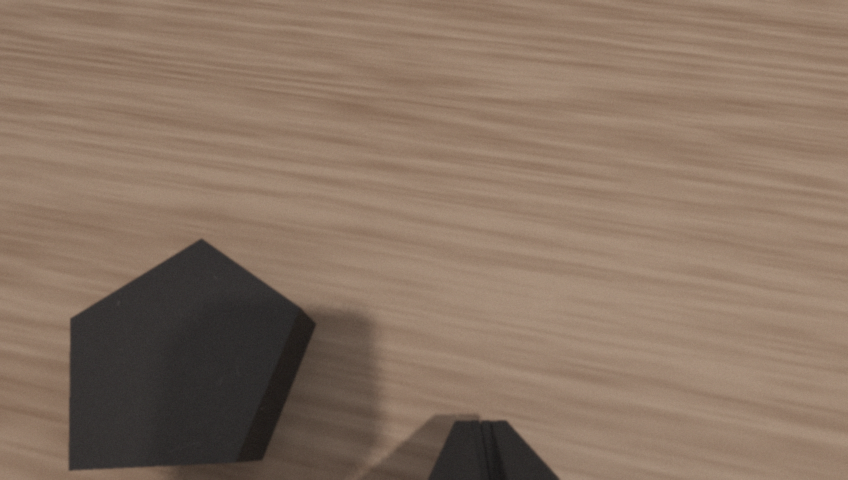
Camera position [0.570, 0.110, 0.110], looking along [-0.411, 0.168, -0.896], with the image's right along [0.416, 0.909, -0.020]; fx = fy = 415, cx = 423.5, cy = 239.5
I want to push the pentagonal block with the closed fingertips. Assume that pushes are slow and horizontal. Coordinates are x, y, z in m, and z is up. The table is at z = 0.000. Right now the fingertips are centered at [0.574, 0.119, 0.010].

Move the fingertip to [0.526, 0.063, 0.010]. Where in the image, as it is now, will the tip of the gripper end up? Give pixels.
[177, 351]

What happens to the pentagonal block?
It slides along with almost no turn.
